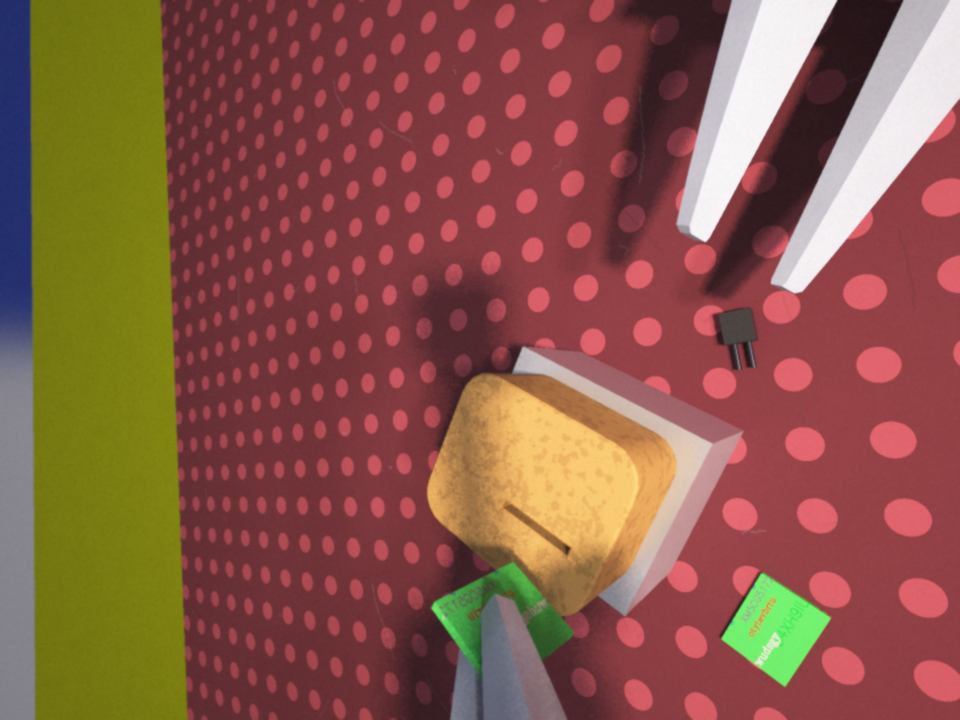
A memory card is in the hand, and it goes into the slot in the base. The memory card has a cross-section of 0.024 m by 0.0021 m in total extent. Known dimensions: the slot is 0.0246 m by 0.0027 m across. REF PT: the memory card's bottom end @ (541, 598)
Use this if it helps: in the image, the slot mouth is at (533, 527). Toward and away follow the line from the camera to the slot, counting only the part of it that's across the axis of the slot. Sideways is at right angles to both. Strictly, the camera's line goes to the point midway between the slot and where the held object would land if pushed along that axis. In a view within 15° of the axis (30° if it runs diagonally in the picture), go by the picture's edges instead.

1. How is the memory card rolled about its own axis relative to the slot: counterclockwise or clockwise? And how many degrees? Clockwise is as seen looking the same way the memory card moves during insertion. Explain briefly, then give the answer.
Across its leading end, its midline runs from (511, 564) to (572, 635)
Matched to the slot, that would run from (508, 569) to (576, 629)
So it's rolled about 11° clockwise
So: Clockwise, 11°

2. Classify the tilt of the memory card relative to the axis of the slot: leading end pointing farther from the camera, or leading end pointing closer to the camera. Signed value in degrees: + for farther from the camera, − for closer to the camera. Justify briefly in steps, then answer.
If it were straight, the memory card would be seen about 36° from end-on
It's seen about 41° from end-on
Its back end leans 41 - 36 = 5° farther from the camera, so its leading end points closer to the camera
So: -5

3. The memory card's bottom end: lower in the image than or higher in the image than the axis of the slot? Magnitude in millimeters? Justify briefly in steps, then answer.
Leading end at (541, 598), slot at (533, 527)
Gap along the axis ≈ 10.4 mm
Pushed straight in, it lands at (559, 586)
Its miss has a component of 63.8 px down in the image
Scale that way ≈ 3.63 px/mm
Offset = 63.8 / 3.63 = 17.6 mm
So: Lower, 17.6 mm
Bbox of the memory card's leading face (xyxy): [510, 561, 574, 637]
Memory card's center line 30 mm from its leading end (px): (469, 644)
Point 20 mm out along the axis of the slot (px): (496, 543)
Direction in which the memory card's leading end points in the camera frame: [0.64, -0.01, 0.77]
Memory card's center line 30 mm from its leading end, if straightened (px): (475, 641)
